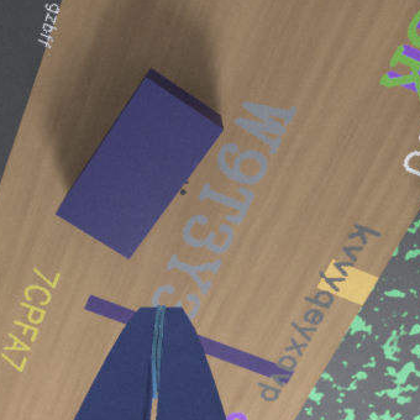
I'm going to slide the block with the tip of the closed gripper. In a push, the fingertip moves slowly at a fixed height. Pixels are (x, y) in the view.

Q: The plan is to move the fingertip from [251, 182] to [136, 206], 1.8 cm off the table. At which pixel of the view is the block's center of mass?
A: [139, 163]

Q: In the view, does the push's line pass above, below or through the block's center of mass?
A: Below it

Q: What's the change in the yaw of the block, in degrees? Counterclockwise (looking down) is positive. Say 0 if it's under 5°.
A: -25
